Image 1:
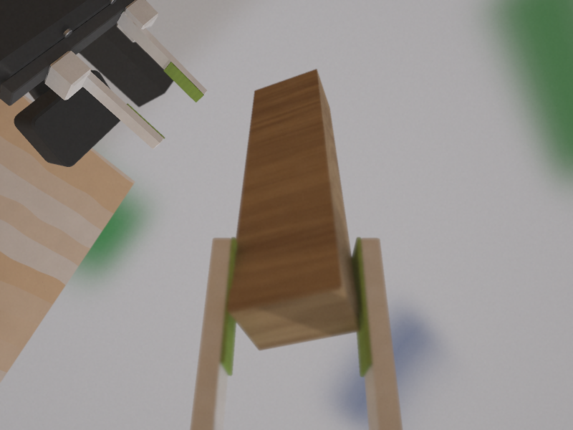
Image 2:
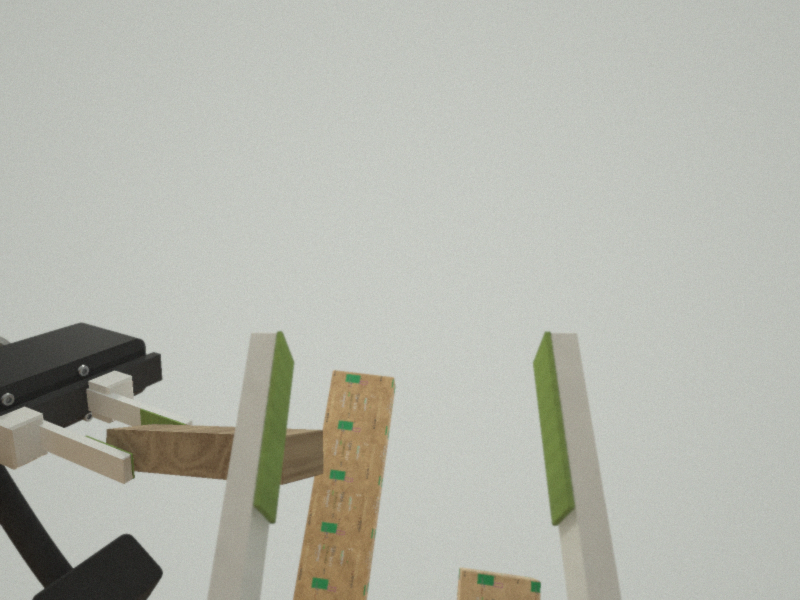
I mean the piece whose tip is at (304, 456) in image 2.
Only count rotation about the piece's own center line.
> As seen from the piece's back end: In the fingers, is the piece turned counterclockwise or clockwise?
Counterclockwise

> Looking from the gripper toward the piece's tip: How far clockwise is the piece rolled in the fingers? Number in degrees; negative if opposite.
-19.4

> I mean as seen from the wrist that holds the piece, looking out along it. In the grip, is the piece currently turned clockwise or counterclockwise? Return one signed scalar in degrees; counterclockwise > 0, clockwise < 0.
19.4
